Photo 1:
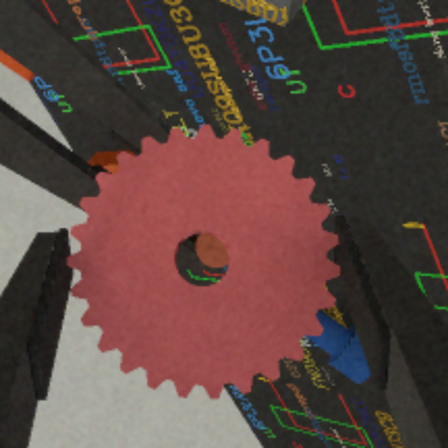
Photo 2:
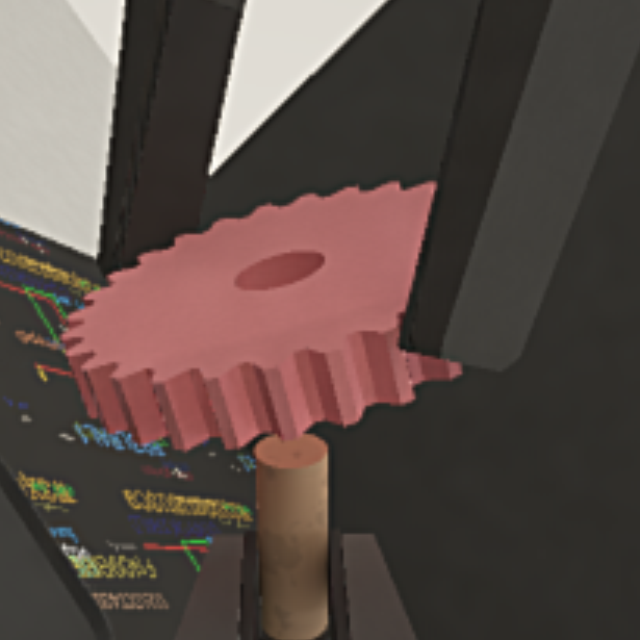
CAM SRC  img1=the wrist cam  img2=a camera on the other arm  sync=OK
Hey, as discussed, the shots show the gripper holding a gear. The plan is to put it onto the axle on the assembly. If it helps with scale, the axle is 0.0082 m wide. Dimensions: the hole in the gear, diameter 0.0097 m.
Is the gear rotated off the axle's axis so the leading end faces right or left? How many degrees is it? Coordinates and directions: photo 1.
Left, 8.4 degrees
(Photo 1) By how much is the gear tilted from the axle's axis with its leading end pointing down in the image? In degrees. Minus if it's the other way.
10.0
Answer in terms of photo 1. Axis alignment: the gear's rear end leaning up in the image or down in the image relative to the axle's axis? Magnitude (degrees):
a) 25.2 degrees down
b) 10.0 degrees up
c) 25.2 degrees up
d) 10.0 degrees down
b
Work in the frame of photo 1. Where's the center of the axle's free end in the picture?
(216, 247)
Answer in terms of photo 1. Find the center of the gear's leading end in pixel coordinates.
(202, 259)
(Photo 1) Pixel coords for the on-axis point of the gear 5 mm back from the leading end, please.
(202, 258)
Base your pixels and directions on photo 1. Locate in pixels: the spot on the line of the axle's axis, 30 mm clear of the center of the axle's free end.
(191, 269)
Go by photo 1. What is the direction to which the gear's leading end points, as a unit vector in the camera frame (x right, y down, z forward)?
[0.07, 0.16, 0.98]
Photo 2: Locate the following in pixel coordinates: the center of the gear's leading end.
(296, 332)
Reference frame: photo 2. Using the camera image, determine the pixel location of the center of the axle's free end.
(291, 449)
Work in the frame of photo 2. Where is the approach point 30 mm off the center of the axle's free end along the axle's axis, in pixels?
(286, 187)
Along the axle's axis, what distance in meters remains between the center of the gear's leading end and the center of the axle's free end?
0.014 m
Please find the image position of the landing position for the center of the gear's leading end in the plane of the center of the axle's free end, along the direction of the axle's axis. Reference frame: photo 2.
(297, 450)
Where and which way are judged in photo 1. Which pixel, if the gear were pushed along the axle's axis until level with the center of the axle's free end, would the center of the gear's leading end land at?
(213, 249)
